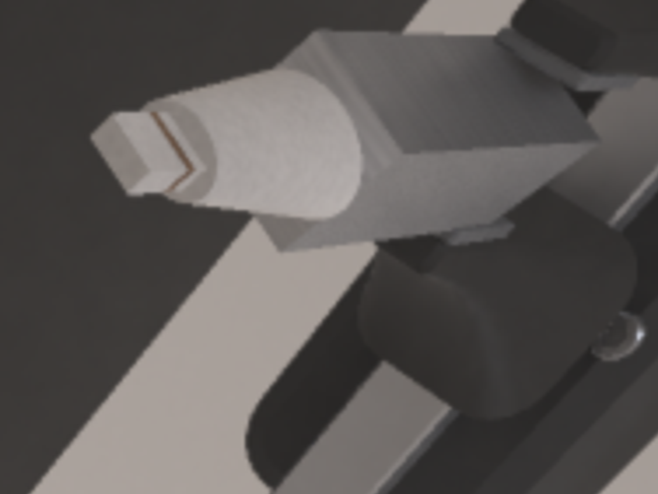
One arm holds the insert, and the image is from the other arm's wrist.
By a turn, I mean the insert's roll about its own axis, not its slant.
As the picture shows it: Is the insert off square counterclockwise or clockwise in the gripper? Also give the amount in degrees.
Clockwise, 18 degrees
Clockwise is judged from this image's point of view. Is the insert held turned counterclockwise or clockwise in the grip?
Clockwise
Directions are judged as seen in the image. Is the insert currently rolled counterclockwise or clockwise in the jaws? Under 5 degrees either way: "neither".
Clockwise
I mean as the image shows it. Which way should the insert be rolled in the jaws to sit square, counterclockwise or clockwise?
Counterclockwise
